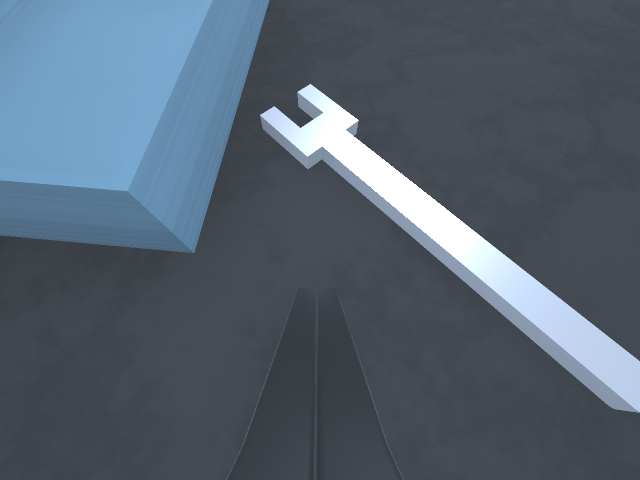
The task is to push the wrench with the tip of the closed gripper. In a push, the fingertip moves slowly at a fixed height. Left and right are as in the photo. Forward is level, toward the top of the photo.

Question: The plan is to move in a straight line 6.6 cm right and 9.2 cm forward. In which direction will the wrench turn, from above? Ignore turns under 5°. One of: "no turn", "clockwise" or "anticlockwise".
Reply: clockwise

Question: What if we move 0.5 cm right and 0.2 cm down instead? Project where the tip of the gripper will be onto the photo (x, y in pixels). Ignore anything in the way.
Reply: [330, 295]
